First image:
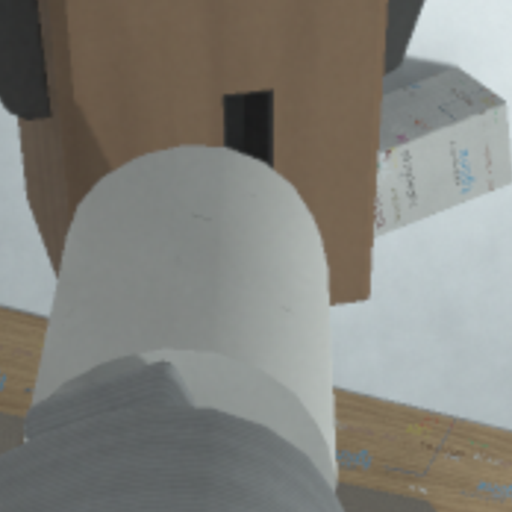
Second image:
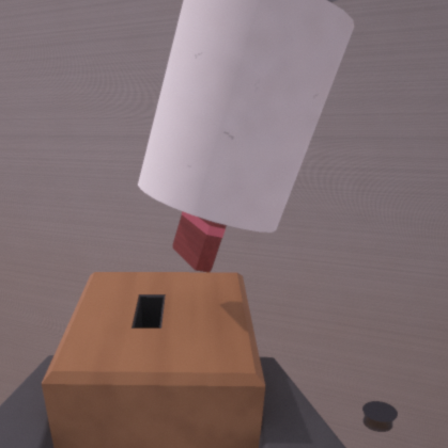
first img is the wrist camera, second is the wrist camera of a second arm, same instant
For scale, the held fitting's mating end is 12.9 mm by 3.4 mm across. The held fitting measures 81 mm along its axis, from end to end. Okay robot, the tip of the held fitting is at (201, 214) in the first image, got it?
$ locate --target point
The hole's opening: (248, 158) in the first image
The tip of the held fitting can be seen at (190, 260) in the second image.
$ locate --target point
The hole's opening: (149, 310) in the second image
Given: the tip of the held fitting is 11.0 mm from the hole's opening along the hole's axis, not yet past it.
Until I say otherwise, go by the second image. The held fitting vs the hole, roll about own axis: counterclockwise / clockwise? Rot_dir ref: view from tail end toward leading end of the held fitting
Counterclockwise
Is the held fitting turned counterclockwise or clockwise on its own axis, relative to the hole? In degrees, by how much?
Counterclockwise, 23°
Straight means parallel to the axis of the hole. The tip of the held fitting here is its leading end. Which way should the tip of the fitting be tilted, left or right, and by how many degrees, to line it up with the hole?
Right, 17 degrees
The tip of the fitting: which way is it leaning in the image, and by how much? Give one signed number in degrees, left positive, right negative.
17°
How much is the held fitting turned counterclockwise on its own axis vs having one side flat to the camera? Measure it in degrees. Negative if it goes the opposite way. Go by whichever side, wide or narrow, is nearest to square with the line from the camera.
28
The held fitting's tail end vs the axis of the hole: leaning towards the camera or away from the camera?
Away
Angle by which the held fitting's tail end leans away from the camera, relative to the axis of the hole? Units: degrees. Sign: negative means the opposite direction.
5
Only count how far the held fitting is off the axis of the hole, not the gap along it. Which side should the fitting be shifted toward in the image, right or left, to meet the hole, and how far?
Left, 8.7 mm
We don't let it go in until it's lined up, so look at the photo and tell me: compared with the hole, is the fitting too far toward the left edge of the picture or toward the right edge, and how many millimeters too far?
Toward the right edge, 8.7 mm
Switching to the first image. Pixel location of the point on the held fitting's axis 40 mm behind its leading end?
(182, 445)
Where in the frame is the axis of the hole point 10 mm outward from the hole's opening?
(272, 191)
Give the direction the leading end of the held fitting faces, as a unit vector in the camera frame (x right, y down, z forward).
[0.06, -0.72, 0.70]
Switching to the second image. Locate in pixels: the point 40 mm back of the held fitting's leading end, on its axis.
(260, 35)
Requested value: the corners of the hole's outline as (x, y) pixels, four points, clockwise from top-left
(140, 295), (163, 295), (159, 327), (133, 327)
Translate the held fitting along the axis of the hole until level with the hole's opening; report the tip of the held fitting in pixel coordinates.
(189, 308)
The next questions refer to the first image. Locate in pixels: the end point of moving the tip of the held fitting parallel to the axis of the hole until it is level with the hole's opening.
(178, 176)
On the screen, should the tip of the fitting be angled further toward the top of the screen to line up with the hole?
No
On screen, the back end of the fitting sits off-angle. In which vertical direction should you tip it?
Up
